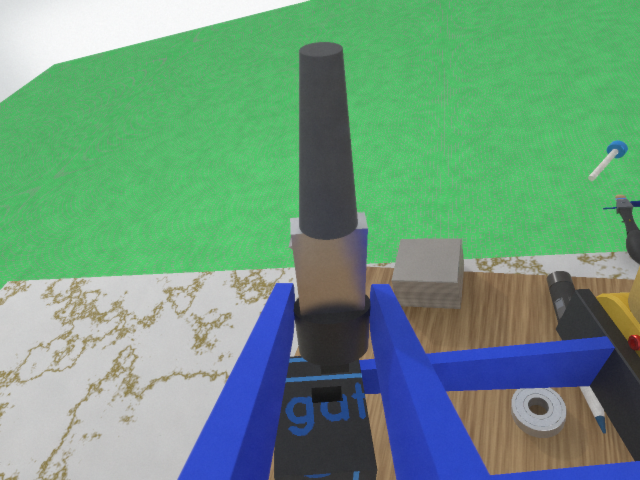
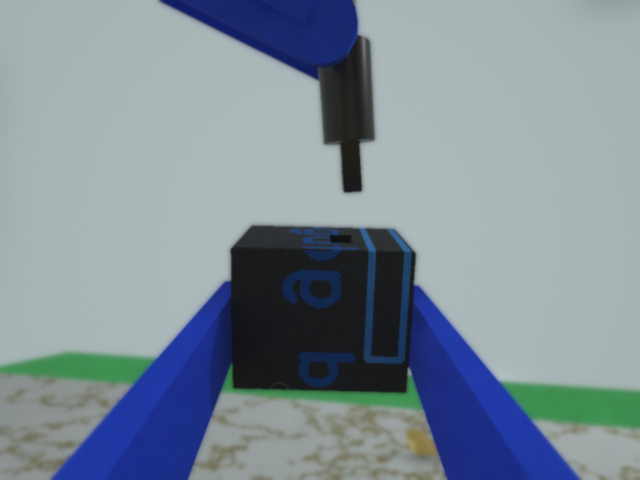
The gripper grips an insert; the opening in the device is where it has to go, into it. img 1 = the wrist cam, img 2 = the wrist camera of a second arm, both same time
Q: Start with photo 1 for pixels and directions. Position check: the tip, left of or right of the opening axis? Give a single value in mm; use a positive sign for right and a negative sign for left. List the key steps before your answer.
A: Tip at (334, 367), opening at (327, 394)
Gap along the axis ≈ 10.1 mm
Pushed straight in, it lands at (333, 388)
Its miss has a component of 6.8 px right
Scale that way ≈ 3.57 px/mm
Offset = 6.8 / 3.57 = 1.9 mm
Answer: 1.9

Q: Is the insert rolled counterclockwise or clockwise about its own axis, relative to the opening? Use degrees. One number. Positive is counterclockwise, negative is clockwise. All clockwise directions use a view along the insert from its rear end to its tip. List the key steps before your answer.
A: Across its tip, its midline runs from (320, 368) to (348, 365)
Matched to the opening, that would run from (320, 368) to (348, 365)
So it's rolled about 0°
Answer: 0

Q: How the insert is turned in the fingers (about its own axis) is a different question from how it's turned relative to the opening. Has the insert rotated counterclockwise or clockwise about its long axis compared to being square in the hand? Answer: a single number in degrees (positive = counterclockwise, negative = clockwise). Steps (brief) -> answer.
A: Across its tip, its midline runs from (320, 368) to (348, 365)
Square in the fingers, that would run from (320, 367) to (348, 367)
So it's rolled about 5° counterclockwise
Answer: 5

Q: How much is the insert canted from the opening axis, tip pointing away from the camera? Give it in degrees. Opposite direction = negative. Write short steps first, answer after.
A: If it were straight, the insert would be seen about 35° from end-on
It's seen about 29° from end-on
Its rear end leans 35 - 29 = 6° towards the camera, so its tip points away from the camera
Answer: 6

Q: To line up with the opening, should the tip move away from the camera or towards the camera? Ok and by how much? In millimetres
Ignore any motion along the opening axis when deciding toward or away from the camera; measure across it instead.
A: 2.0 mm towards

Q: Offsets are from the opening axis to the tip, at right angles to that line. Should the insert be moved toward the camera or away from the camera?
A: toward the camera

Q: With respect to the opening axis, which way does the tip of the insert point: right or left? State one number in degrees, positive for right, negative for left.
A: 2

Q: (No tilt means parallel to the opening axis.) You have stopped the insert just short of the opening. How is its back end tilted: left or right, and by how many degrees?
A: Left, 2°
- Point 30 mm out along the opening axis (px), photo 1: (327, 323)
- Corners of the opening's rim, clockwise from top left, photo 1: (311, 387), (341, 385), (343, 401), (312, 403)
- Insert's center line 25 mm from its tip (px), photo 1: (332, 311)
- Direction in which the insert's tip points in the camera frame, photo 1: [0.04, 0.71, 0.71]
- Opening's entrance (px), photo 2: (341, 238)
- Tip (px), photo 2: (352, 191)
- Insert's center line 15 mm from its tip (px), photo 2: (347, 115)
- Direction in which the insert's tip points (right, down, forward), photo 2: [0.07, 0.99, 0.15]
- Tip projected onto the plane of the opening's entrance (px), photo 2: (350, 241)

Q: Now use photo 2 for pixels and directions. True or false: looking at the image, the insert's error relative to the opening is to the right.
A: True
